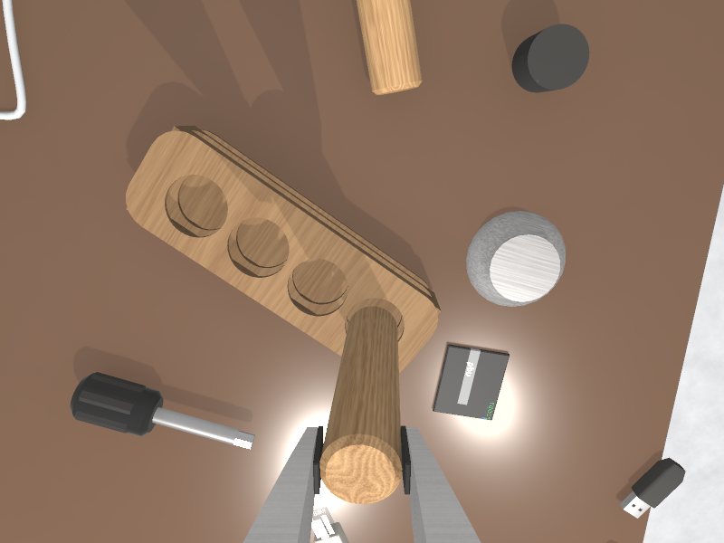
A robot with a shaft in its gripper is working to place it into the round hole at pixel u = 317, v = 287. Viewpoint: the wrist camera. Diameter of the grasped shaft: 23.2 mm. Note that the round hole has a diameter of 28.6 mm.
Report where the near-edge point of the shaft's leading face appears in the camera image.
(375, 308)

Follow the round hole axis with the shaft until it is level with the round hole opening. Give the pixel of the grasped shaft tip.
(372, 323)

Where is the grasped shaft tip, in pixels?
(372, 327)

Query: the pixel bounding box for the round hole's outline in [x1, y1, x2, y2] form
[287, 258, 347, 316]

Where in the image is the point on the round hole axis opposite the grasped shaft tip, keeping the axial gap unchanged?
(316, 291)

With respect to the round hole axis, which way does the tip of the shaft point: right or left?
right

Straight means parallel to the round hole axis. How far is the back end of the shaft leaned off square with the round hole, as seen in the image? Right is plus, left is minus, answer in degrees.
-2°

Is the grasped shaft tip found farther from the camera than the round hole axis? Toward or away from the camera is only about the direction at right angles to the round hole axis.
yes

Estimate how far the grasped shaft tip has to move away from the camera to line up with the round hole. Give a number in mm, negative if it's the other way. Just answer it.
-14.4

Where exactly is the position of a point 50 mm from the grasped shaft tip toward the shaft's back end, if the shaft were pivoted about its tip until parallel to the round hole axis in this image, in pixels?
(373, 379)

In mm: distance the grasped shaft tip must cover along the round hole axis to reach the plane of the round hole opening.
5.0 mm

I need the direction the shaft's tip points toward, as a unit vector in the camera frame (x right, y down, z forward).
[0.05, -0.28, 0.96]

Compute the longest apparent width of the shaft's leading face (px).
41 px

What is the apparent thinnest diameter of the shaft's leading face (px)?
37 px
